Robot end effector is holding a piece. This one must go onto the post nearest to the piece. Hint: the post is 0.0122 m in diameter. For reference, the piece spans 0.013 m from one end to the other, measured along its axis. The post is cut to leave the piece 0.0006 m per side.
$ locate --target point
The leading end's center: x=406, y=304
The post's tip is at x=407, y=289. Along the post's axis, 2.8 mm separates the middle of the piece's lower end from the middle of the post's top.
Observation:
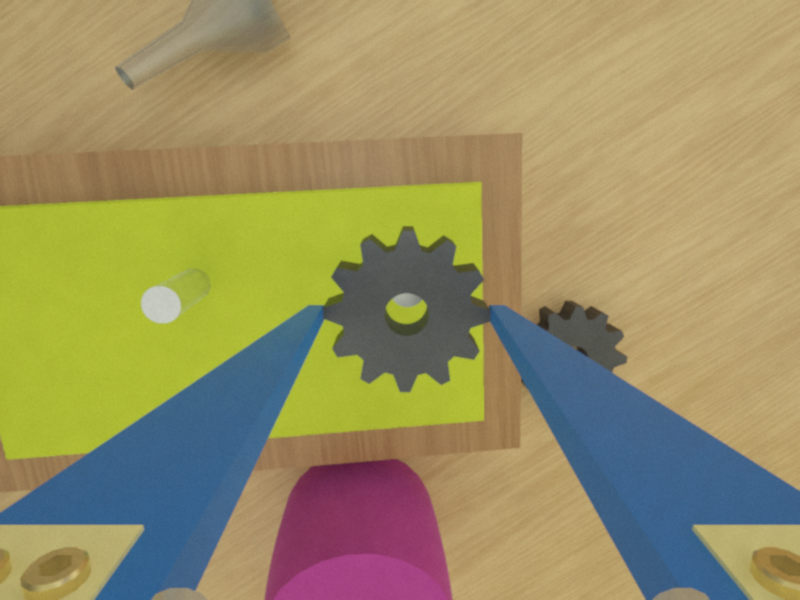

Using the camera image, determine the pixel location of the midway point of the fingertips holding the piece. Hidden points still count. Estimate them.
x=406, y=311

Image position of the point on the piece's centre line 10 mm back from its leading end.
x=406, y=312

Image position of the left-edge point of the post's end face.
x=389, y=289

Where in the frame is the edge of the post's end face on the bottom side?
x=407, y=306

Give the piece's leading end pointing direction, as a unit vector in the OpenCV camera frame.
[0.00, -0.25, 0.97]

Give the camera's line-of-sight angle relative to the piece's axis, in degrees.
15

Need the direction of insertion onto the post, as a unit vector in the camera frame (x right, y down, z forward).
[-0.08, -0.22, 0.97]

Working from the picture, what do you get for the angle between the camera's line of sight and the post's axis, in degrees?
13

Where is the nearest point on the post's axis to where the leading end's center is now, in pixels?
x=408, y=290

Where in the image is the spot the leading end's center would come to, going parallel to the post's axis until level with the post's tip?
x=405, y=302

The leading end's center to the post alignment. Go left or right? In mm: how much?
0.8 mm right

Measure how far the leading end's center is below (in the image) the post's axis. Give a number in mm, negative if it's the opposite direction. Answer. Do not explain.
4.4

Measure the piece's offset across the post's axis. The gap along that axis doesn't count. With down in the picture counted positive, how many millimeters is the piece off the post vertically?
4.4 mm

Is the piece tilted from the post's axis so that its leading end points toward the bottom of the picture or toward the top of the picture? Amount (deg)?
2° up
